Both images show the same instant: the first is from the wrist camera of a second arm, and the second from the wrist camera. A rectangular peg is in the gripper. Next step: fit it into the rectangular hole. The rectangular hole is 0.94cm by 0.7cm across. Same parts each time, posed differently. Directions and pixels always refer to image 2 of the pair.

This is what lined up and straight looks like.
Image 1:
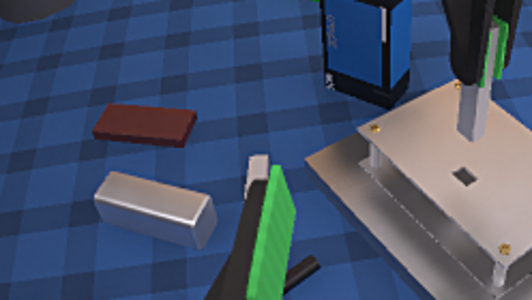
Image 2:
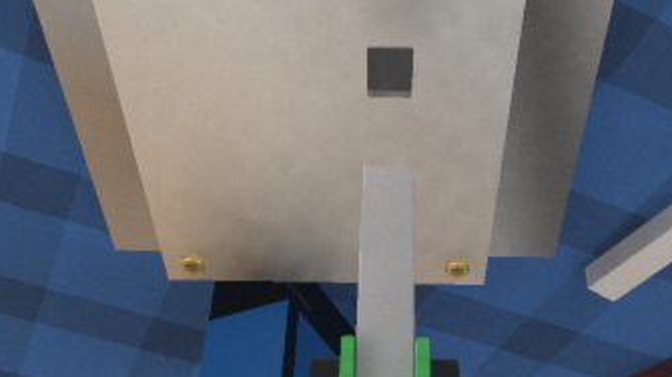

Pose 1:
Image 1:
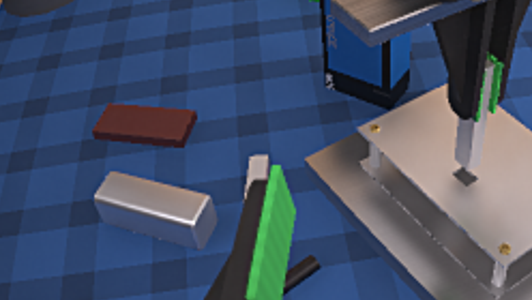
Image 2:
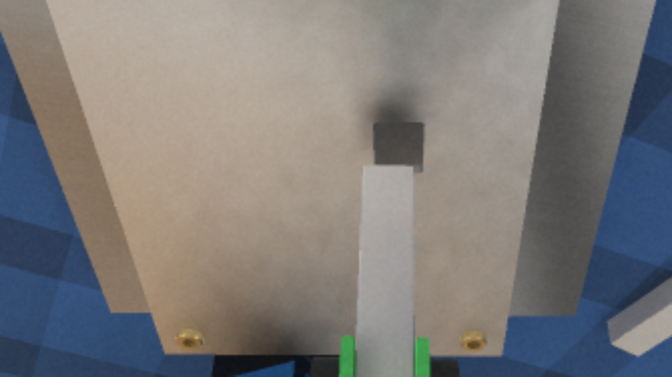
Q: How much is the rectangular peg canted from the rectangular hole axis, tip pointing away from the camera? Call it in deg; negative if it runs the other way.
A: 0

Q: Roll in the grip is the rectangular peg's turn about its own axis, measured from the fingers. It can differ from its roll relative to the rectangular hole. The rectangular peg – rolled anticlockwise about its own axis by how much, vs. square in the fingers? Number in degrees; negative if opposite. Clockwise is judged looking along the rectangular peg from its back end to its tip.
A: 0
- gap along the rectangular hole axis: 6.9 mm

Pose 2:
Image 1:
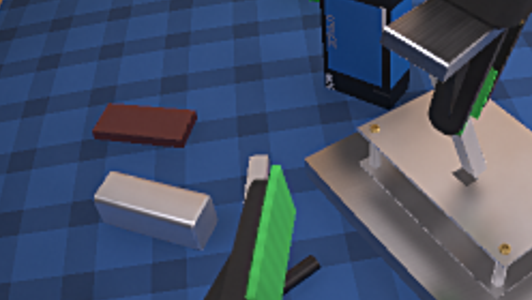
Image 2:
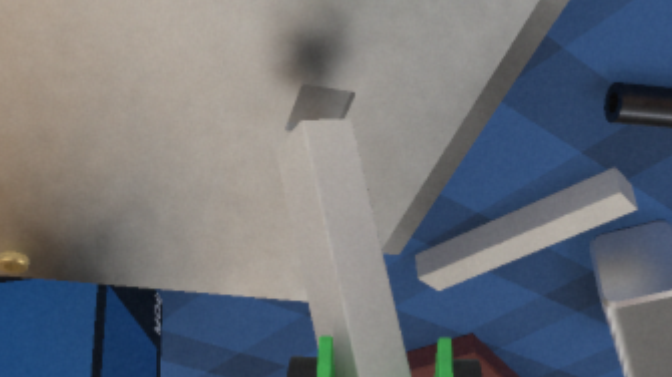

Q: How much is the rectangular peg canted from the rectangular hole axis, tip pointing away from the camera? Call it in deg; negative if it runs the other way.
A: -17

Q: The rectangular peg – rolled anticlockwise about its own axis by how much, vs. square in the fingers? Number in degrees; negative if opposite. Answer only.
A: -27
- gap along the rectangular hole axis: 6.3 mm

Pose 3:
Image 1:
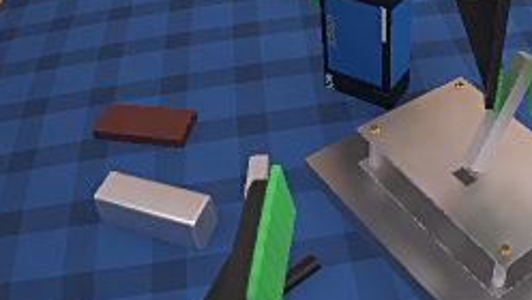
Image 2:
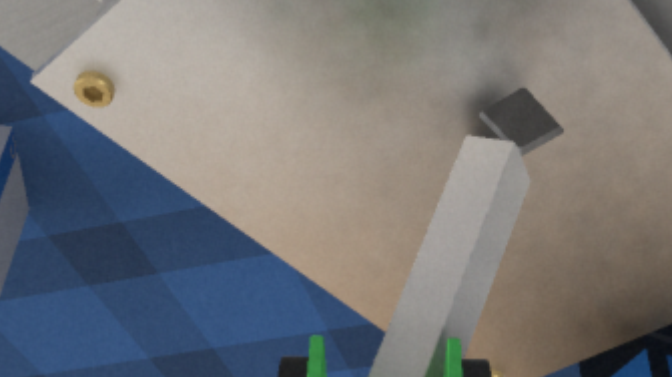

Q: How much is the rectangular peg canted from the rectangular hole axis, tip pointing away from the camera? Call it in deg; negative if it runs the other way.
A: -16

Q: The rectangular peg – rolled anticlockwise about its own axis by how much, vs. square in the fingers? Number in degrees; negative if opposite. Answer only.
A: 22
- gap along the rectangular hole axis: 3.9 mm

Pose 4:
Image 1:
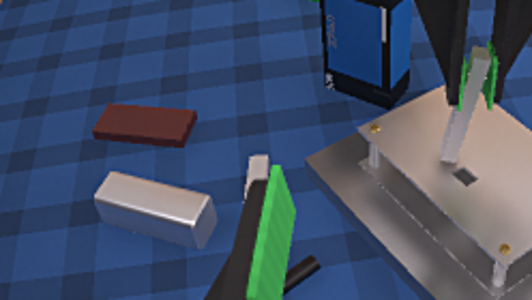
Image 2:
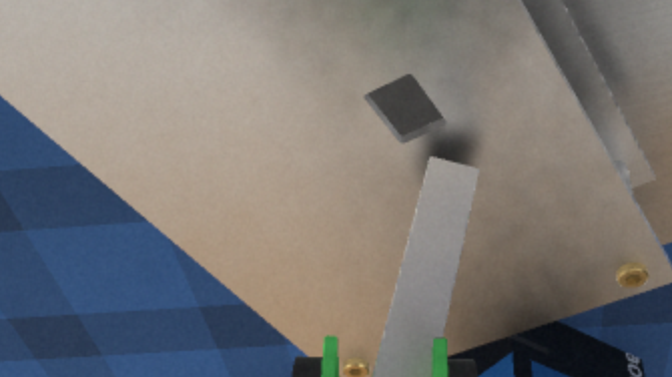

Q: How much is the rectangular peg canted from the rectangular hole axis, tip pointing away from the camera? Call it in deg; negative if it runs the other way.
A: -3

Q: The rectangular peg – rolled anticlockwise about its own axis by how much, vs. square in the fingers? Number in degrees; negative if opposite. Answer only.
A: -7
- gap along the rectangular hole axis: 2.4 mm

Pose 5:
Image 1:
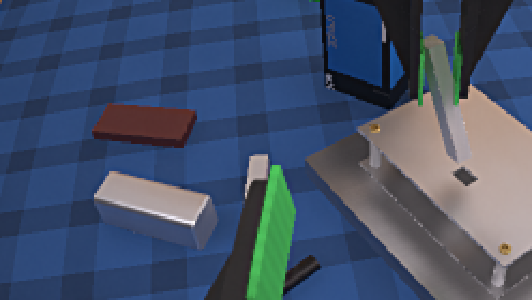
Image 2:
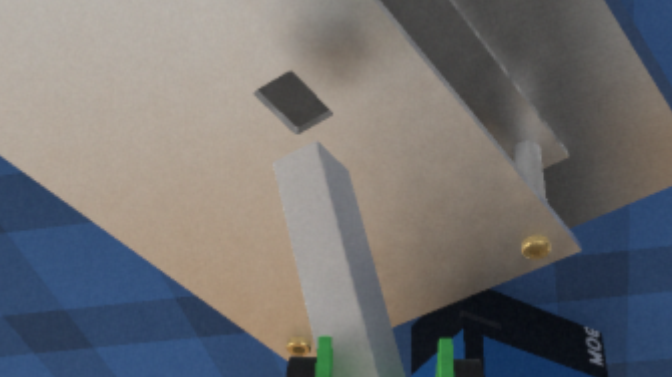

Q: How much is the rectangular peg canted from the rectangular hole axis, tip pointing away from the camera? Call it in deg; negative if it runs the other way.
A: -8

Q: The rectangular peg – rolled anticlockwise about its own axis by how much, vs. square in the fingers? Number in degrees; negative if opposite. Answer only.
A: 26
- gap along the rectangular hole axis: 12.9 mm
